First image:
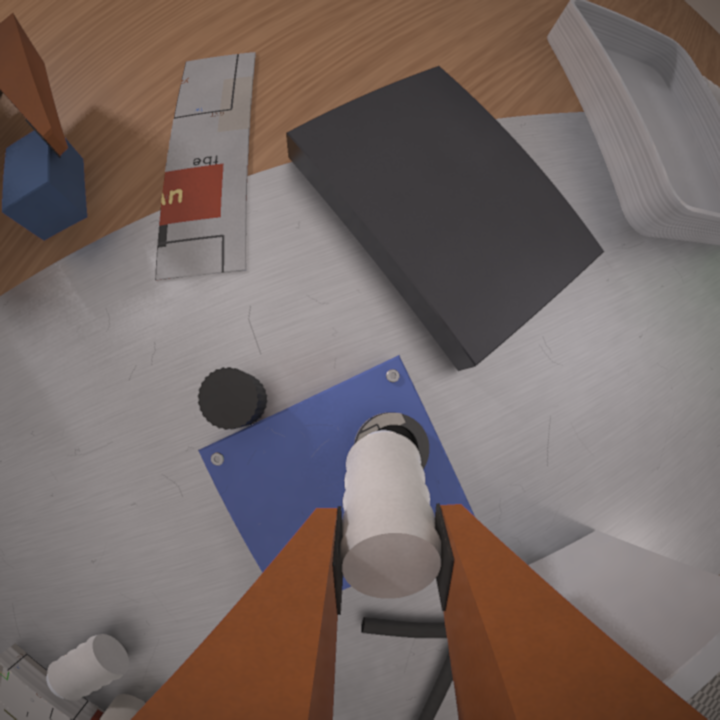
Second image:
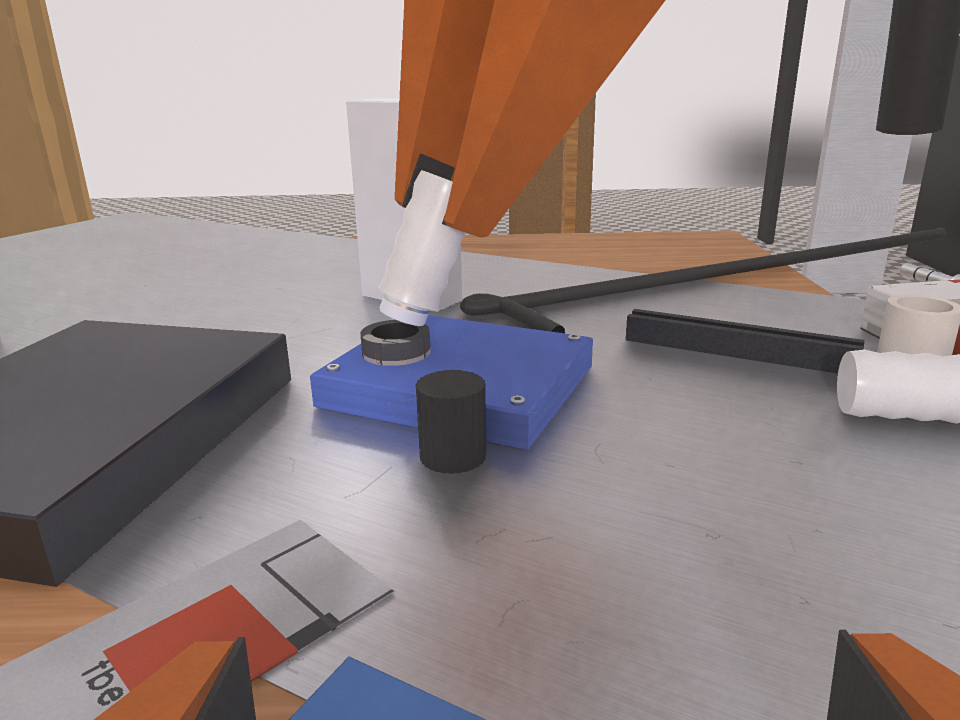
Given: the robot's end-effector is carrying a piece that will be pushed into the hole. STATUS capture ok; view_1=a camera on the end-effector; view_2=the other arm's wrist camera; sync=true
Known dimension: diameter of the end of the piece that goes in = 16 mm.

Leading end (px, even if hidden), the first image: (382, 453)
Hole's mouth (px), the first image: (393, 450)
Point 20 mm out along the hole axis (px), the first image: (407, 458)
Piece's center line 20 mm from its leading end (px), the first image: (385, 491)
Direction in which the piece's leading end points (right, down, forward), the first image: [0.01, -0.28, 0.96]
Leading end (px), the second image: (401, 317)
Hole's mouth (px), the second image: (395, 331)
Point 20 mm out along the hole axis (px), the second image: (391, 274)
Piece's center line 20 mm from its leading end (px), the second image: (421, 261)
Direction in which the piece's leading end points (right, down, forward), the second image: [-0.35, 0.92, 0.20]
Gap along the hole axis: 6.0 mm
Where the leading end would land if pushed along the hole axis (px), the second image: (402, 334)
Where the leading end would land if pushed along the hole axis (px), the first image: (379, 451)

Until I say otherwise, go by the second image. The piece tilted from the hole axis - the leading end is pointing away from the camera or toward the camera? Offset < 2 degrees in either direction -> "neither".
Toward

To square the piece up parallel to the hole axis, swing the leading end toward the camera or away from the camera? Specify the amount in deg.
Away, 8 degrees

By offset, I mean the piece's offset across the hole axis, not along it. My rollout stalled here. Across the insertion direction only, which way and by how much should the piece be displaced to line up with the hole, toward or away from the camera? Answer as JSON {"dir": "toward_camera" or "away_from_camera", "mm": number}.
{"dir": "away_from_camera", "mm": 3.6}

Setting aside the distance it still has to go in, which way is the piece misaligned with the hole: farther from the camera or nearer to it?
Nearer

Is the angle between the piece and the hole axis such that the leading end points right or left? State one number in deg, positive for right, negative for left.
-23

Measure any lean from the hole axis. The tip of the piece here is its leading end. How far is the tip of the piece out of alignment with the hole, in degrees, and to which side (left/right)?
23 degrees, left

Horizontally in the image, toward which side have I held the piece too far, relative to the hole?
The right.

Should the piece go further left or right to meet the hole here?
left

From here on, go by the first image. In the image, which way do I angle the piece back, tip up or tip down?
Tip down

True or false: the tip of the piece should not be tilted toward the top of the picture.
True

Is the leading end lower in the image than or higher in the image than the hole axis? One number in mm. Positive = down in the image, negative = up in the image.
0.2
